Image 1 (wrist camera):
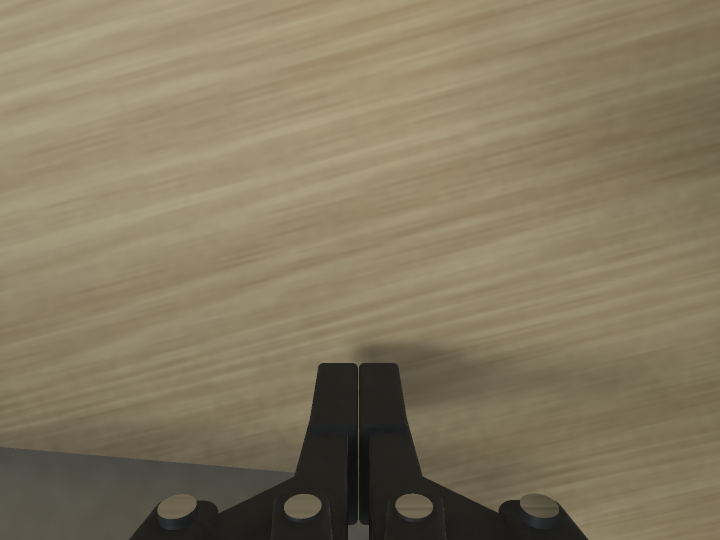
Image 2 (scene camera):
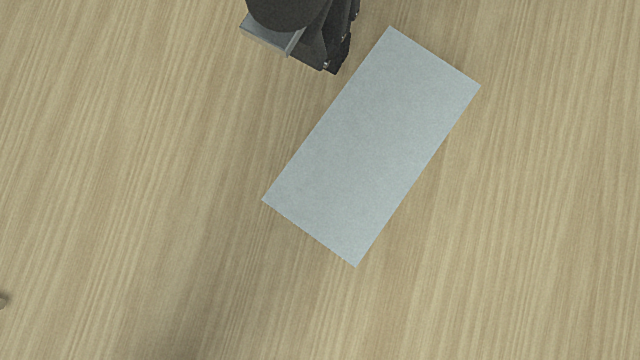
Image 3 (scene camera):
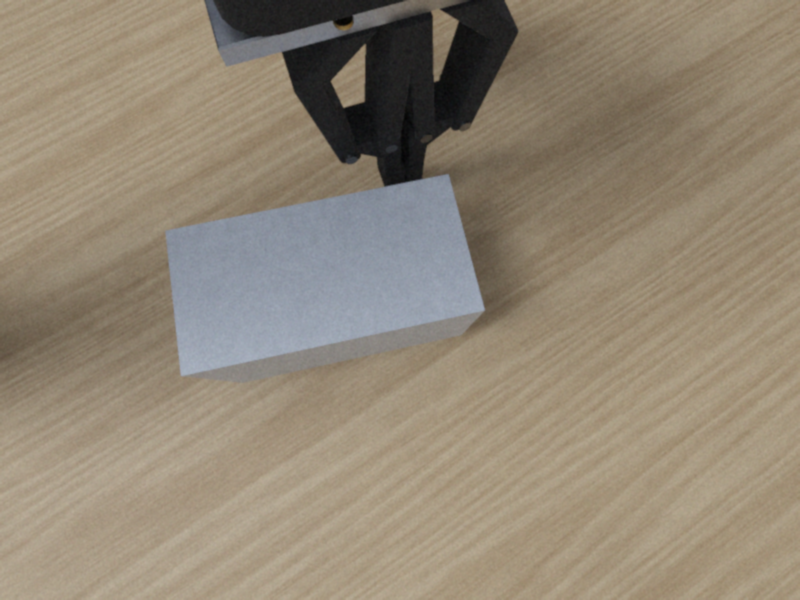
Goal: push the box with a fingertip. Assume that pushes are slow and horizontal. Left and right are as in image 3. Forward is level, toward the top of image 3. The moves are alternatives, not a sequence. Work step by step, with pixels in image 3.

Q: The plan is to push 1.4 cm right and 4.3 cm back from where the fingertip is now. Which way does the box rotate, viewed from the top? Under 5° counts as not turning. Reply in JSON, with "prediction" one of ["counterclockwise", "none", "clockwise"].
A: Center of mass: [334, 290]
Path: [399, 178] to [430, 265]
Looking along the push, its line passes 4.3 cm left of the center of mass.
Pushing on the left turns it clockwise.
Answer: {"prediction": "clockwise"}

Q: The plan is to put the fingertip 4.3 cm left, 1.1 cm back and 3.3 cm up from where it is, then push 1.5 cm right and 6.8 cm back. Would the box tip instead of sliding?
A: Center of mass: [334, 290]
Path: [290, 163] to [321, 336]
The push is 4.6 cm up, and the edge of the base is 2.6 cm past the center of mass.
Tipping takes table friction over about 0.6, and most tables have less.
Answer: No
